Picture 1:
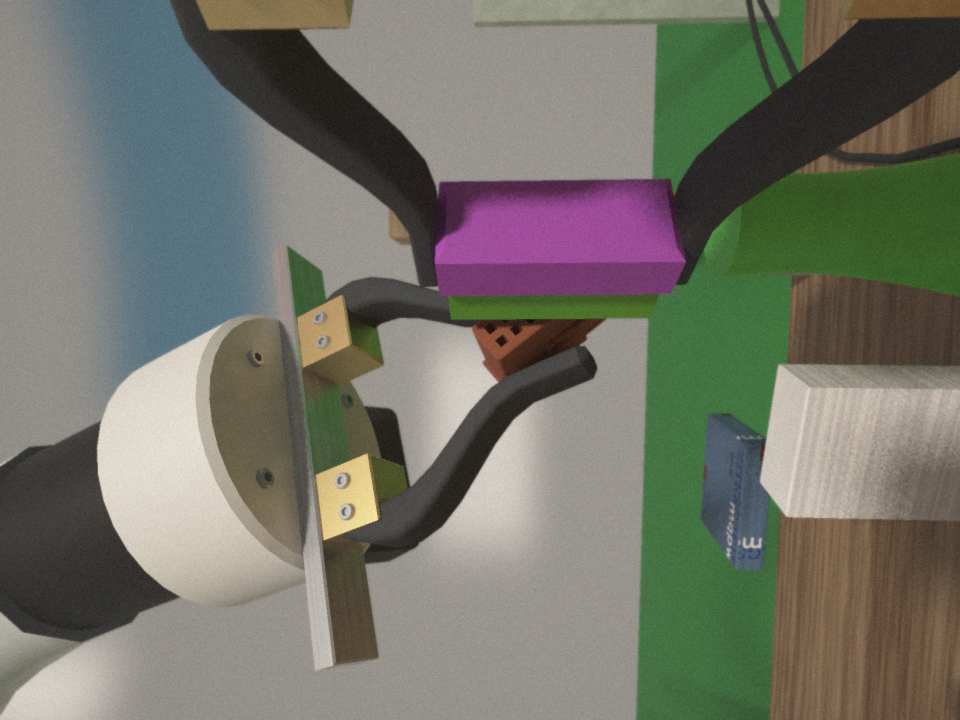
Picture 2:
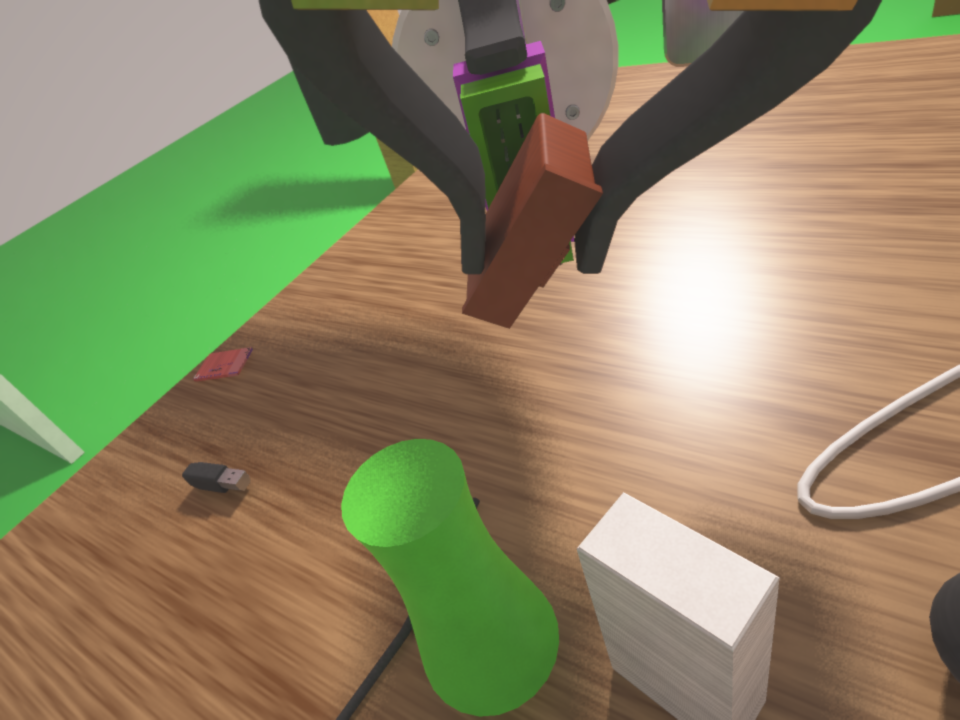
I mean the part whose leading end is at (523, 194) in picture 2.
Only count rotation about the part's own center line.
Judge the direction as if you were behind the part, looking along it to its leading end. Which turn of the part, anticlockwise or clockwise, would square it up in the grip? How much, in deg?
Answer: Anticlockwise, 23 deg

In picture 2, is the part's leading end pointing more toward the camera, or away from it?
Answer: Away
